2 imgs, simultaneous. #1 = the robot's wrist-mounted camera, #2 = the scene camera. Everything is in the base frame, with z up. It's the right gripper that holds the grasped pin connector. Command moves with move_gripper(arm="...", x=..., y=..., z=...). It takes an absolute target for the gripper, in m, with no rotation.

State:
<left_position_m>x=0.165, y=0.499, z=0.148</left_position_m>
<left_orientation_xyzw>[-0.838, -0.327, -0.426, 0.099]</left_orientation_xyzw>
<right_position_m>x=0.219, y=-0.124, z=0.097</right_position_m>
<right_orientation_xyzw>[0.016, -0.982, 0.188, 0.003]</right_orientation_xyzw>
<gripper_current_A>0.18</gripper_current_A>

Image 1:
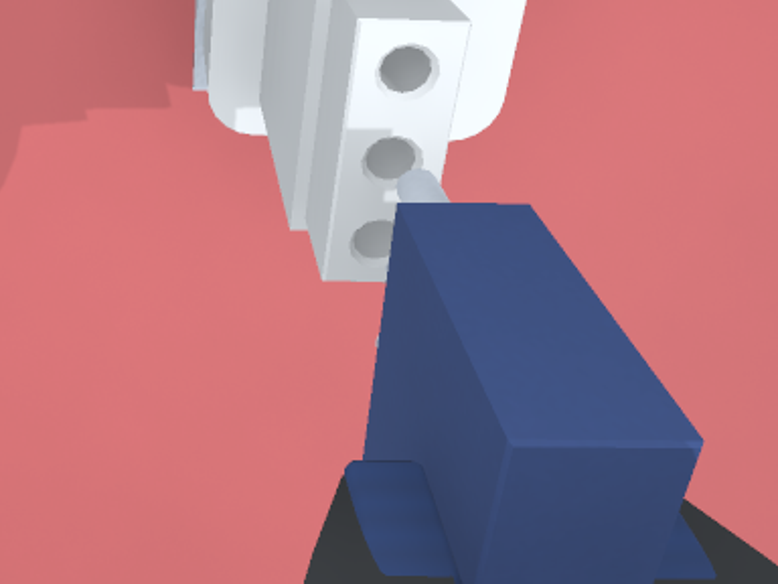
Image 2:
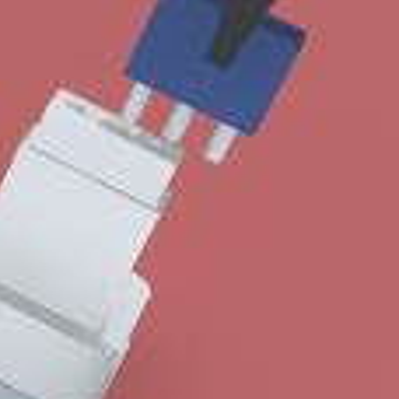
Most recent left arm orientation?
[-0.838, -0.327, -0.426, 0.099]
